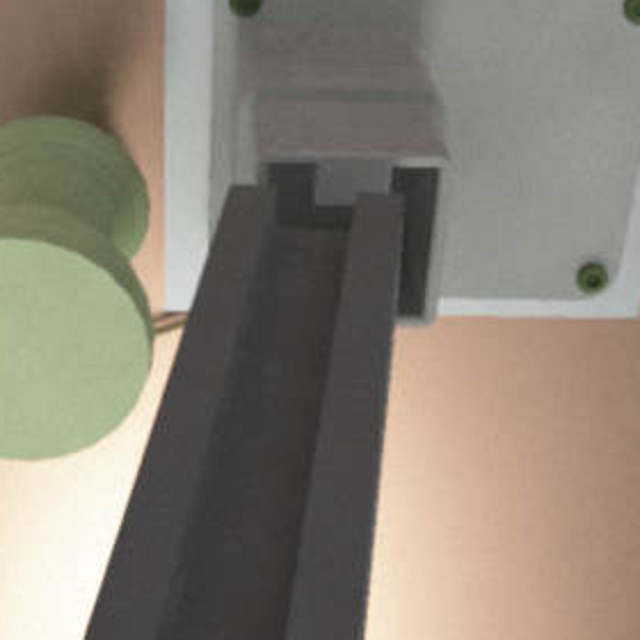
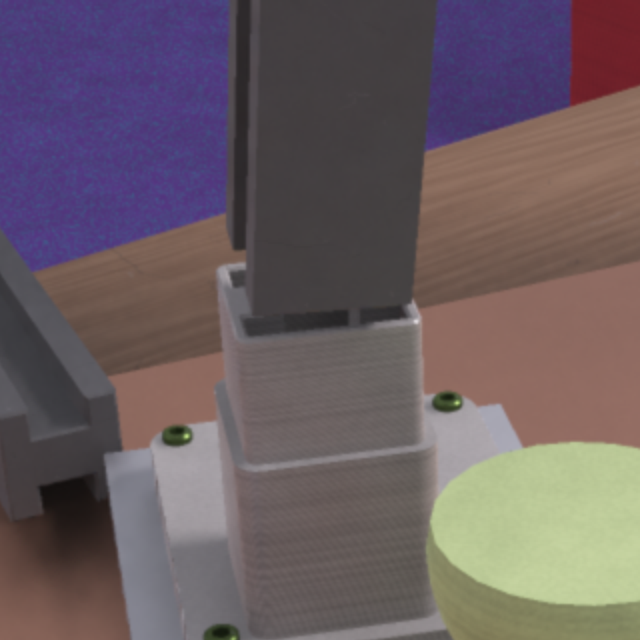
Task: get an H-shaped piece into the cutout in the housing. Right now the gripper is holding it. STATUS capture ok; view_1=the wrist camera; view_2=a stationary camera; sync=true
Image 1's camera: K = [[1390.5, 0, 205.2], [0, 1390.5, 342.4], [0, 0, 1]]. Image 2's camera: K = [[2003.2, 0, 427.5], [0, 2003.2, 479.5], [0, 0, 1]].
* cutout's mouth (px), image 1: (348,244)
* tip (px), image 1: (314,261)
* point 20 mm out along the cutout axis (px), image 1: (361,308)
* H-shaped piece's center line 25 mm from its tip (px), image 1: (295,357)
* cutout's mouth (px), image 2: (315,292)
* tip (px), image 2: (316,268)
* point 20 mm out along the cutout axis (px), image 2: (309,175)
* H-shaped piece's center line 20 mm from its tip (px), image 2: (322,156)
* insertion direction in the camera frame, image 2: [0.02, 0.86, 0.51]
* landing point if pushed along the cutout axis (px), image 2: (319,307)
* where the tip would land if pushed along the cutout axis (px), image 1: (311,241)
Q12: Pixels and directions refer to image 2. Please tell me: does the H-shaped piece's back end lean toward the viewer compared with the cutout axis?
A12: yes
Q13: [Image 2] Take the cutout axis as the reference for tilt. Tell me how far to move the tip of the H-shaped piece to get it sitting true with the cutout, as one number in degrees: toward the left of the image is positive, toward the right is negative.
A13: -5°
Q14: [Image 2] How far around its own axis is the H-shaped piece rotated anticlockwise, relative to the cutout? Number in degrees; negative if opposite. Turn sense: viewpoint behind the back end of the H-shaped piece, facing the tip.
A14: 2
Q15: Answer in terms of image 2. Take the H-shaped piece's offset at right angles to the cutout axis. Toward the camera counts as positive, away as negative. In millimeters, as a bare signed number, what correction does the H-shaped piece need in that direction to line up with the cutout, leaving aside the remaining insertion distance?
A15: -5.6
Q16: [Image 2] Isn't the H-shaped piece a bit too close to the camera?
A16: Yes
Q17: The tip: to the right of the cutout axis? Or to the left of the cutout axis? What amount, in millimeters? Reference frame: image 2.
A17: 0.4 mm right
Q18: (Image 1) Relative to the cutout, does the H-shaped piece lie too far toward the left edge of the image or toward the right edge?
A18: It lies too far toward the left edge.
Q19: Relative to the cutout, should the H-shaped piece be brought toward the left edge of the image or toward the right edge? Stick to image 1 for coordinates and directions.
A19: It should be brought toward the right edge.
